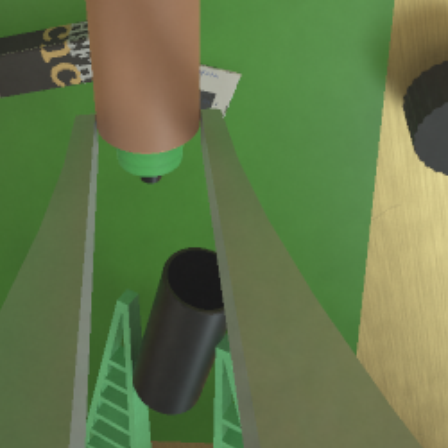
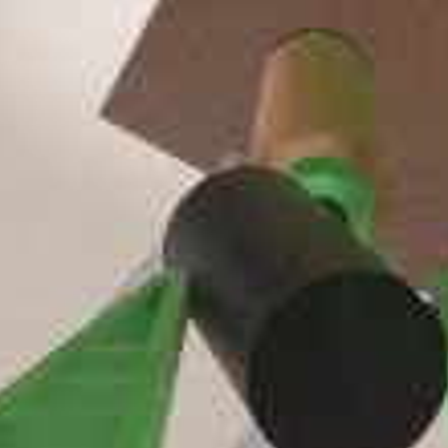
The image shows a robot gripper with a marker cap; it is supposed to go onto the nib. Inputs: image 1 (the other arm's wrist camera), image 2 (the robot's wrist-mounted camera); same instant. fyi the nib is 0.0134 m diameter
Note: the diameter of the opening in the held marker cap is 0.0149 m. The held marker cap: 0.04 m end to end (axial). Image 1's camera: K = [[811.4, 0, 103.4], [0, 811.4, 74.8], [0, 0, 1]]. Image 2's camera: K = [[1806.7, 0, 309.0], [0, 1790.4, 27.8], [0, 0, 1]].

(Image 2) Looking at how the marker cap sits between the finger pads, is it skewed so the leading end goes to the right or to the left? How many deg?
14° left
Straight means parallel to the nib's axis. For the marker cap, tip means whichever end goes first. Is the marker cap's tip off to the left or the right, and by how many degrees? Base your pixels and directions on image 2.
The left, 14°
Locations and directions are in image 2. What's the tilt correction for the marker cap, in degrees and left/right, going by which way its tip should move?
14° right
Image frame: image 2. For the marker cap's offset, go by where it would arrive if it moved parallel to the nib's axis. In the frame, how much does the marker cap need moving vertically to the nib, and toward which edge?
5.9 mm, toward the bottom edge
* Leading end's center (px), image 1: (202, 278)
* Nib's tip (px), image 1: (150, 176)
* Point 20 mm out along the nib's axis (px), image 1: (154, 254)
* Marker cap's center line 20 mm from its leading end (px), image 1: (183, 333)
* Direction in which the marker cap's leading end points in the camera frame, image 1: [0.13, -0.76, -0.63]
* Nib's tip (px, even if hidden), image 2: (320, 233)
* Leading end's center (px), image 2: (244, 246)
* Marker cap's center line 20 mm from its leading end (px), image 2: (290, 301)
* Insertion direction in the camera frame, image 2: [0.00, -0.14, 0.99]
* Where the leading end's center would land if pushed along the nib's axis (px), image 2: (253, 184)
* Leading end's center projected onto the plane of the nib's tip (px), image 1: (202, 172)
